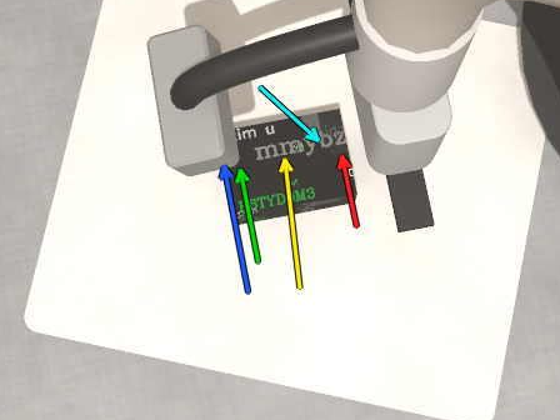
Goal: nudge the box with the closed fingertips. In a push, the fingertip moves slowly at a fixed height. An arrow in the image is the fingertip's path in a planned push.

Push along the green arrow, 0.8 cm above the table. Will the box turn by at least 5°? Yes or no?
Yes
